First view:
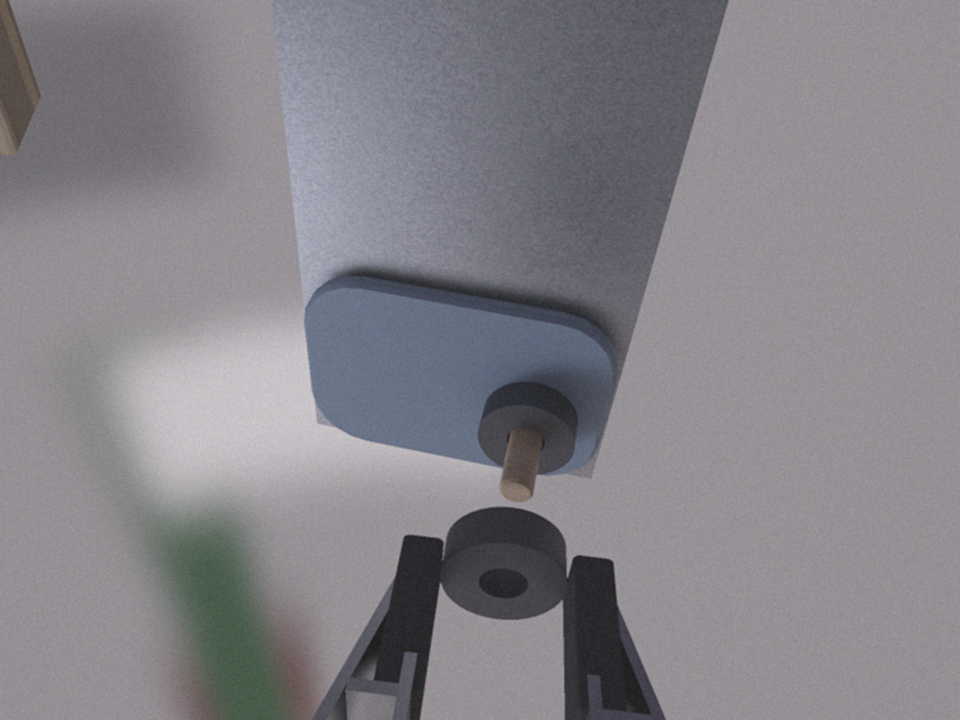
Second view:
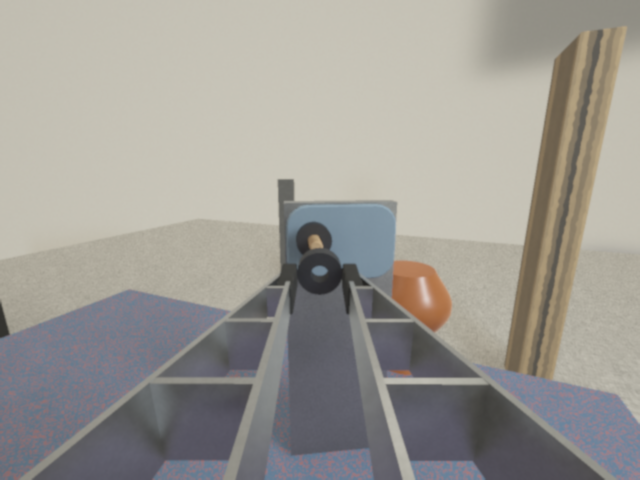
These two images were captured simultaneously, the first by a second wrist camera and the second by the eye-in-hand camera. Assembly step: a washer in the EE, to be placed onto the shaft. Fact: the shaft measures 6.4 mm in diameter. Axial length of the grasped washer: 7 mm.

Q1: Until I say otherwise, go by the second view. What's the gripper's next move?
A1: Tilt the washer's back end 7 deg to the right, pivoting on its leading end. Move the washer 1.7 mm to the right and 4.8 mm nearer to the camera. Then slide it straight on.
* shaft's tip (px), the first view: [515, 492]
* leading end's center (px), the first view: [505, 545]
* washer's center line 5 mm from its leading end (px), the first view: [504, 572]
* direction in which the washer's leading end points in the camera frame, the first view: [0.08, -0.60, 0.80]
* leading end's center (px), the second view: [319, 267]
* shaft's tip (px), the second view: [316, 248]
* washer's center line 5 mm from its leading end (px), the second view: [319, 272]
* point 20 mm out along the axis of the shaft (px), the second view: [321, 260]
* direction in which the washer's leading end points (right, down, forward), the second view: [0.00, -0.29, 0.96]
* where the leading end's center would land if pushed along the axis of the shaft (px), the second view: [316, 258]
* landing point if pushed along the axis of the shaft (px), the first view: [519, 474]
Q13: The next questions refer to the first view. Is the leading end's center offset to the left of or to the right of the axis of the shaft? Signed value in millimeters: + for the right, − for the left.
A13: 0.1
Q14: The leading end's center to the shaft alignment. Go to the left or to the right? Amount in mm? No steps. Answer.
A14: left, 0.1 mm
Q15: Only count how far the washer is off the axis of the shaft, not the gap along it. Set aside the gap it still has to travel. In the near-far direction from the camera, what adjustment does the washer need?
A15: Move it farther from the camera.
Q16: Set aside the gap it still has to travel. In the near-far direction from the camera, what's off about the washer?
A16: It's too near the camera.
